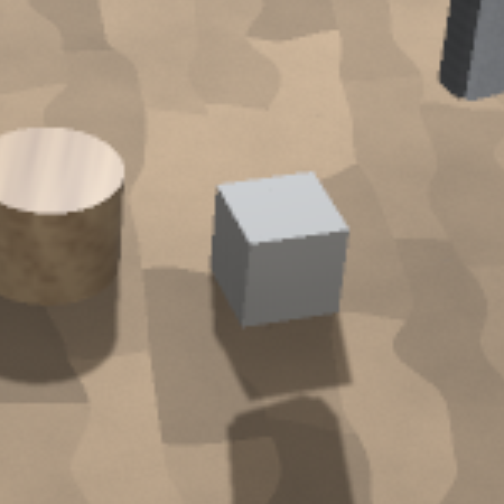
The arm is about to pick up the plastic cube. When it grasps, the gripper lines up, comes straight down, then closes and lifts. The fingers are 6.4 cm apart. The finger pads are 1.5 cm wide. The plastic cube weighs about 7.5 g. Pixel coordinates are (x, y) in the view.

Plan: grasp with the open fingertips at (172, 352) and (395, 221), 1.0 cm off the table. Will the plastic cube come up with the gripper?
Yes.
